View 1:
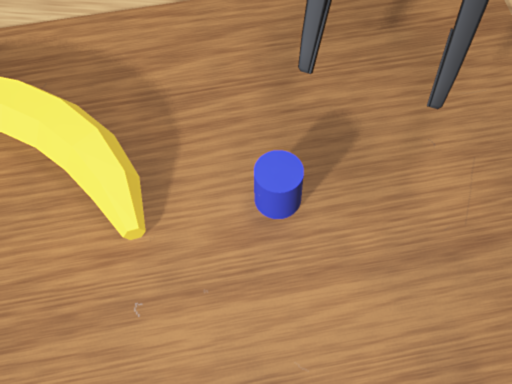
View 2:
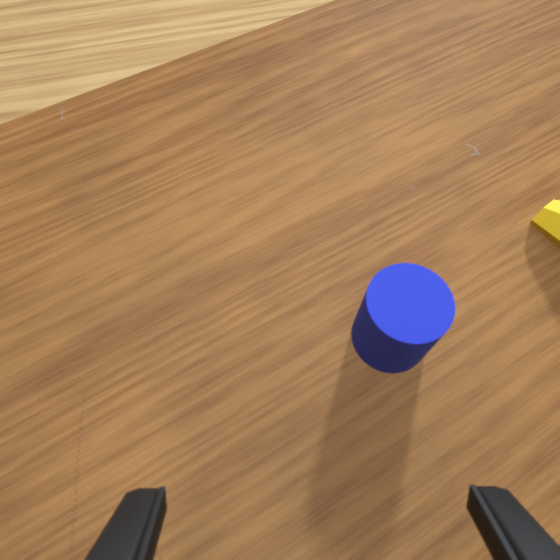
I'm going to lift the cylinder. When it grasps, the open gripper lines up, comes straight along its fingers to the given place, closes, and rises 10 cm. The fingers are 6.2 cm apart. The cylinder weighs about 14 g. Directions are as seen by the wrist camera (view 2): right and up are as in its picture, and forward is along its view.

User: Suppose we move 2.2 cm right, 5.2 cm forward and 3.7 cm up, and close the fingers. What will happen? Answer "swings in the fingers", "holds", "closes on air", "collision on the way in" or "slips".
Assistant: holds
